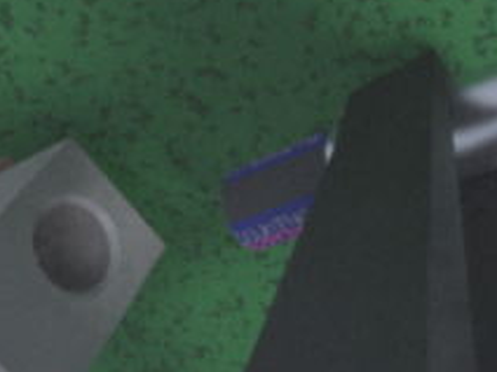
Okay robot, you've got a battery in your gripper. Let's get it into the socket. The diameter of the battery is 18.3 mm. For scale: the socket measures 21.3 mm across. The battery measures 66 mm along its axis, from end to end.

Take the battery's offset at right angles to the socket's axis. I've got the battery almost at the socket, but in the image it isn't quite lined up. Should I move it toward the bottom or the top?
top
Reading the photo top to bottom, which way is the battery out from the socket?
Toward the bottom
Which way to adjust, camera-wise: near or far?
Near.
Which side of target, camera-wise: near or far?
Far.
